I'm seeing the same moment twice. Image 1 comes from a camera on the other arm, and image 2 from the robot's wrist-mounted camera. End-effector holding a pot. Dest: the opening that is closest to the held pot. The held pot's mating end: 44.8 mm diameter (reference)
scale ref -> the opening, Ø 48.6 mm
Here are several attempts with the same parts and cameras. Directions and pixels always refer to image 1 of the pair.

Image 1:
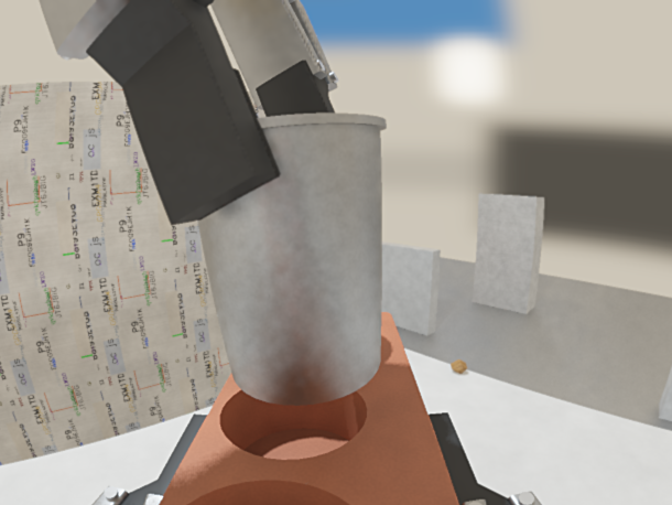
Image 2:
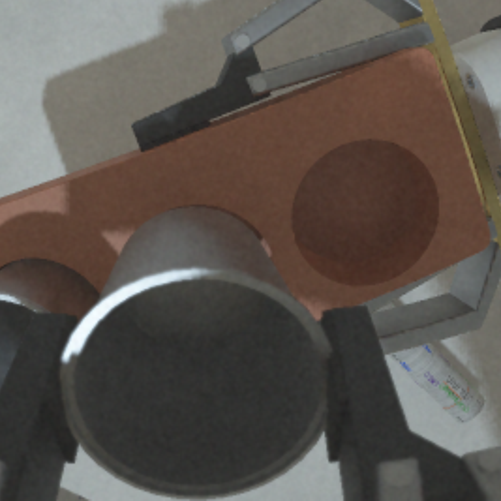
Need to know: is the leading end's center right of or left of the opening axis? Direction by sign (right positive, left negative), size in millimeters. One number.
5.3
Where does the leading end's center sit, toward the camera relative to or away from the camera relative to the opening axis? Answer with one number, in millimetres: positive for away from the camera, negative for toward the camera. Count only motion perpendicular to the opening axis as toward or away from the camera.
-2.2
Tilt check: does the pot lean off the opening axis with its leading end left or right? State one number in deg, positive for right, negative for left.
2
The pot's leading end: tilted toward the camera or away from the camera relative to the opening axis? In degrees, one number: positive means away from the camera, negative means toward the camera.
4
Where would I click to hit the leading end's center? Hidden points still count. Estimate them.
(305, 359)
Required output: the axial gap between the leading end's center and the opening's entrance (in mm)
20.0 mm

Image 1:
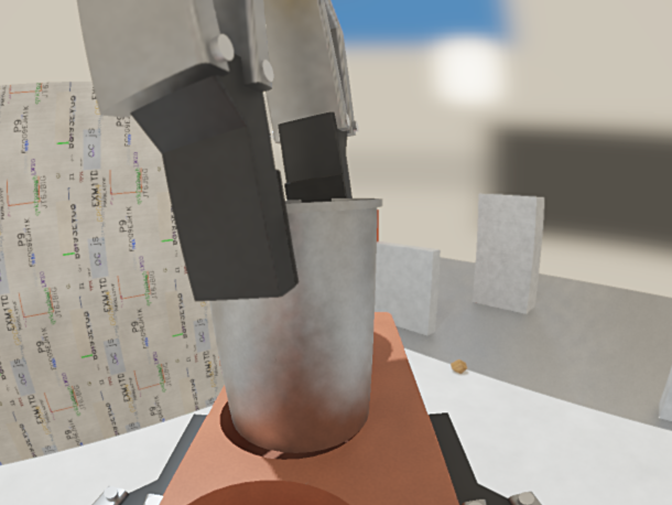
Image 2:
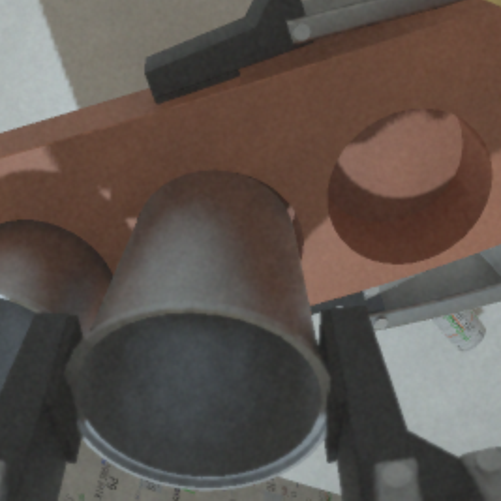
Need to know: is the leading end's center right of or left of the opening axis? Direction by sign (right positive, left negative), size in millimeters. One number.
2.5
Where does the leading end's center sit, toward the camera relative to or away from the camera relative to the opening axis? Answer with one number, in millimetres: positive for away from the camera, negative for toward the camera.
-0.3
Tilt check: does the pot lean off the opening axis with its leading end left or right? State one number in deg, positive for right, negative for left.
0
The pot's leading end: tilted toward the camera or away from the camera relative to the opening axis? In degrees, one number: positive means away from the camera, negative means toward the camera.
-1
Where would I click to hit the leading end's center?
(300, 409)
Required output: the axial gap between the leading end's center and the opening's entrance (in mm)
0.5 mm

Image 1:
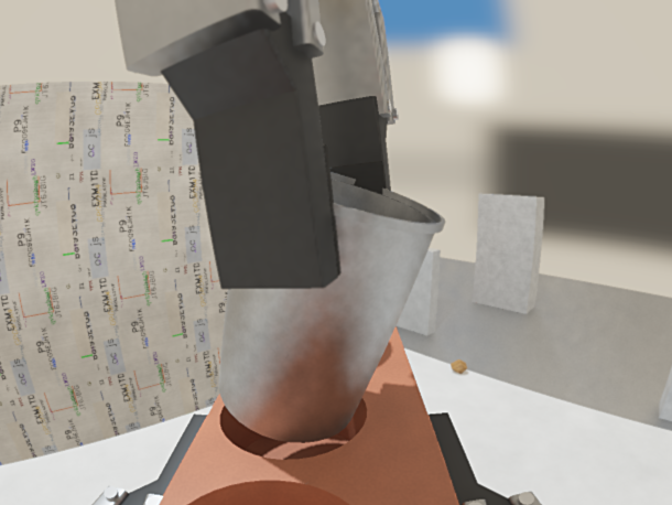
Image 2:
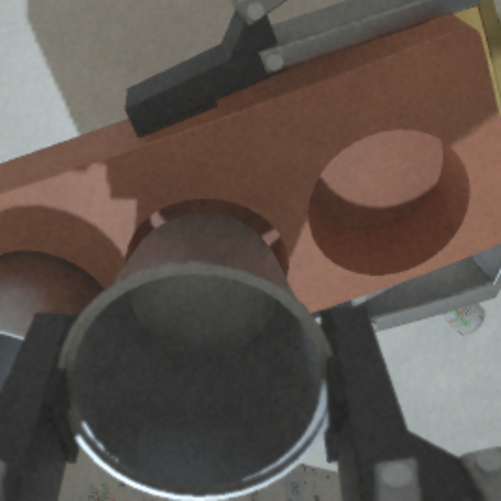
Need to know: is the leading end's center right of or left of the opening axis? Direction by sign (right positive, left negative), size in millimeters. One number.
-0.9
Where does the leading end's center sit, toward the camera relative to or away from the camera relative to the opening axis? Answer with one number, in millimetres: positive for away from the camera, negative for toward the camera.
1.3
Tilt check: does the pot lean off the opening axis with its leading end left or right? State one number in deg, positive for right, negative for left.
-16
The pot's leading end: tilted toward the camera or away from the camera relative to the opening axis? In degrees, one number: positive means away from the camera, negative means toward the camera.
11
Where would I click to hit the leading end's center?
(287, 389)
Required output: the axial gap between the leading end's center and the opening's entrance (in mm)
7.6 mm

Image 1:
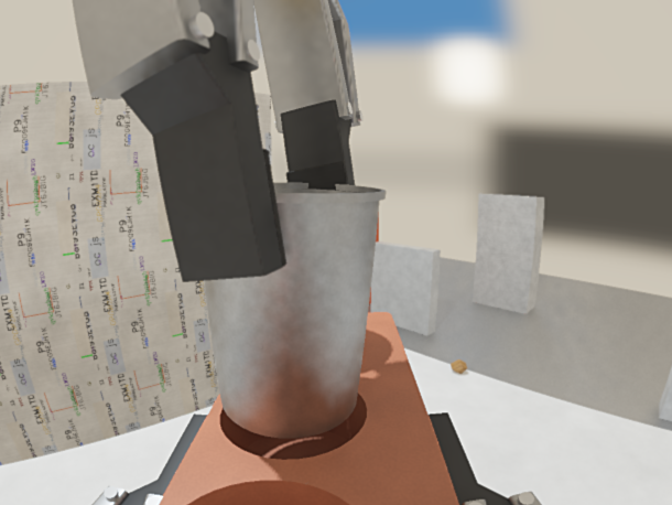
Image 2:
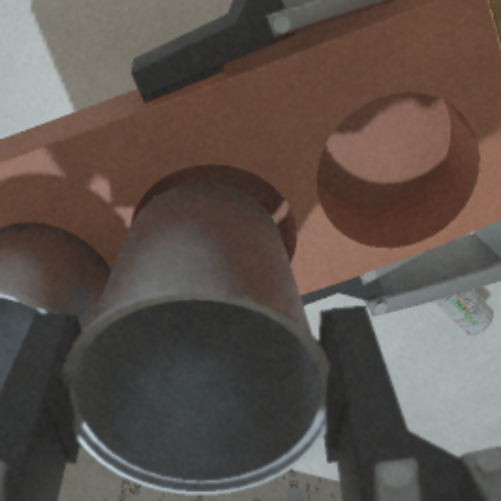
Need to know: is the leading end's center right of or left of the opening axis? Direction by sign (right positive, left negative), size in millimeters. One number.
-0.7
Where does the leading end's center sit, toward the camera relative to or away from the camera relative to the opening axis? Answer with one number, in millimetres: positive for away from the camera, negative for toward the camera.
3.2
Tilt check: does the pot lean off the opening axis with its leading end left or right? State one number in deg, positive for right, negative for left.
-4
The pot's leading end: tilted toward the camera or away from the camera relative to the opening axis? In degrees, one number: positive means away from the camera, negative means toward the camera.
4
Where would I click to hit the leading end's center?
(288, 393)
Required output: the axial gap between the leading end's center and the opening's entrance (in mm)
5.0 mm

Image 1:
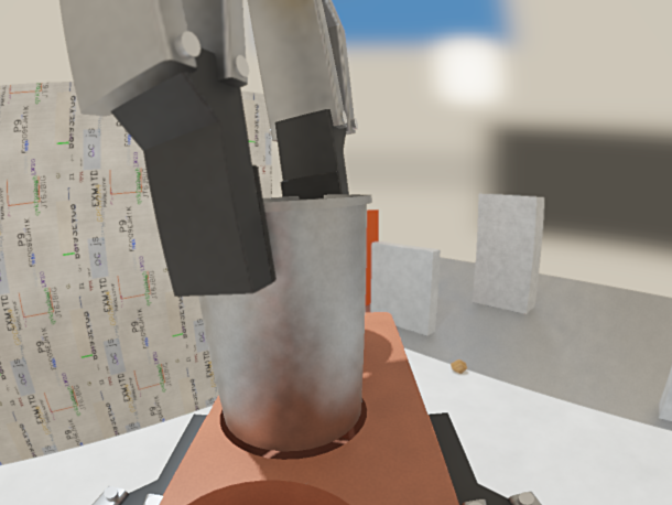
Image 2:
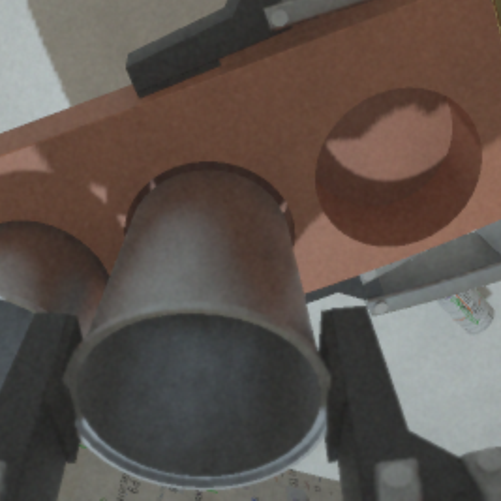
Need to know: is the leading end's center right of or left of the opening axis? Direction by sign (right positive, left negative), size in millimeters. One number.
0.0
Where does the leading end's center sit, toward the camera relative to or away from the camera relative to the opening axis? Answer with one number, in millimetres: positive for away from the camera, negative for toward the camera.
0.0
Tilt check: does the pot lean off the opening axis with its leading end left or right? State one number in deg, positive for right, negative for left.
0
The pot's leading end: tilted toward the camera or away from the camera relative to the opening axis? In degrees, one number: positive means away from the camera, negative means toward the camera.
0
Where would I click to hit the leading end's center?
(292, 407)
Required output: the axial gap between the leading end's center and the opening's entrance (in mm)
1.5 mm
